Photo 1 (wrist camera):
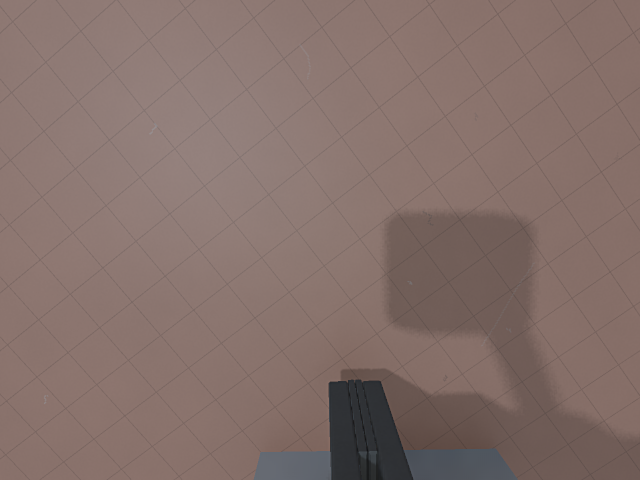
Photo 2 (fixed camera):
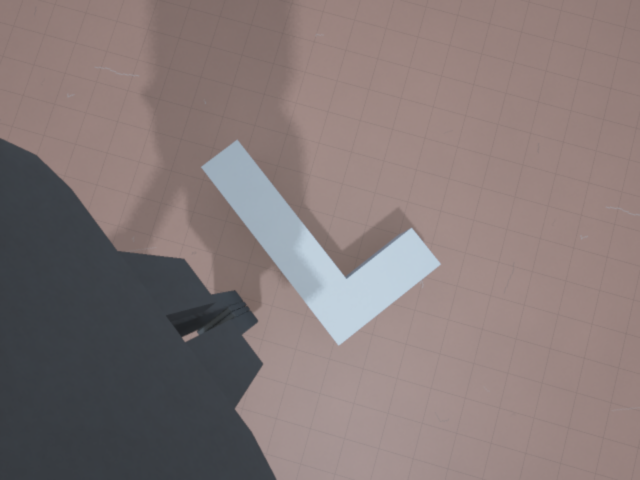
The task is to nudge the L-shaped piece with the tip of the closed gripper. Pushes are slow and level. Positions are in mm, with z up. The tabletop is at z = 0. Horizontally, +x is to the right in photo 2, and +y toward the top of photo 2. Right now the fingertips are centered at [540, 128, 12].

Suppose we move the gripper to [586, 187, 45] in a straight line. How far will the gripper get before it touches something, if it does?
About 25 mm
